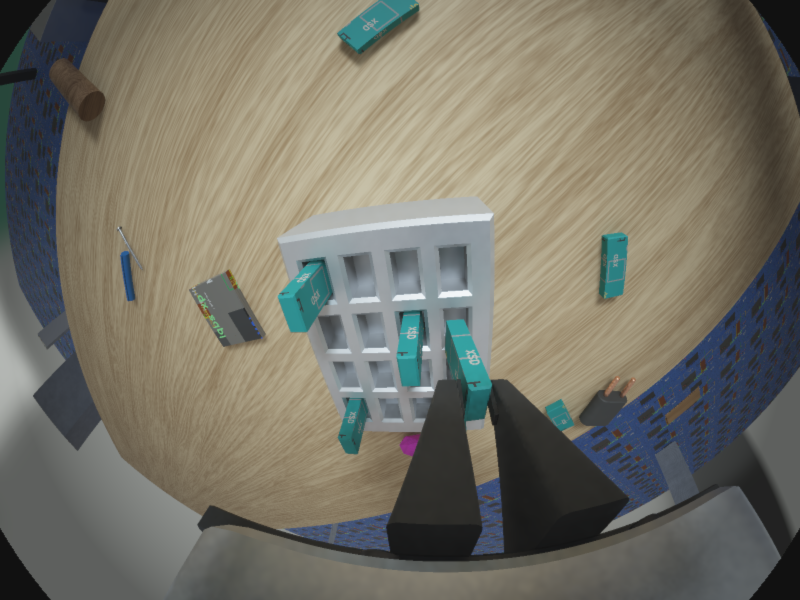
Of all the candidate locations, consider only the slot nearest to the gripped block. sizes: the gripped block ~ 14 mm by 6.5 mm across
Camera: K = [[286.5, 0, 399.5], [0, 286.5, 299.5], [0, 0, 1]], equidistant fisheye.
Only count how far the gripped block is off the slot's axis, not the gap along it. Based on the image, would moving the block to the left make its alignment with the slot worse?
Yes
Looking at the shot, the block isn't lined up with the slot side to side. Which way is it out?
Left
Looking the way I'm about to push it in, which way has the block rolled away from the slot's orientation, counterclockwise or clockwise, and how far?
Clockwise, 5°.
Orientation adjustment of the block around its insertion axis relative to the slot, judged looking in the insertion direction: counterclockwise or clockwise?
counterclockwise
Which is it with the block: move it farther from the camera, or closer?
Move it farther from the camera, 1 mm.
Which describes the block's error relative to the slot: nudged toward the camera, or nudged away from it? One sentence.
It's nudged toward the camera.
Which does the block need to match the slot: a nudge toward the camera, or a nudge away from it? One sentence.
It needs a nudge away from the camera.
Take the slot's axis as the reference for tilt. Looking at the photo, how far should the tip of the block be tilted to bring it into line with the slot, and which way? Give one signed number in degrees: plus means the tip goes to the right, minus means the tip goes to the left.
8°
